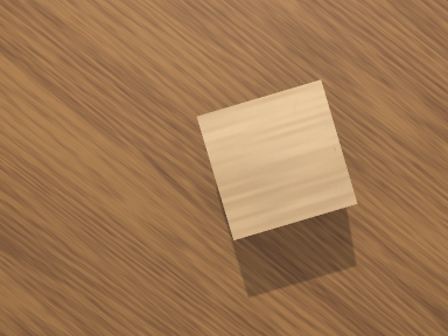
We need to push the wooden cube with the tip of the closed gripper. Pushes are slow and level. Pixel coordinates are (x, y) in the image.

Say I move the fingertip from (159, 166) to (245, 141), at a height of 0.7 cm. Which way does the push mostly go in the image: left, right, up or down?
right

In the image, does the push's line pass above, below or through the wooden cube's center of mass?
Above it

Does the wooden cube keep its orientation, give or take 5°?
No.
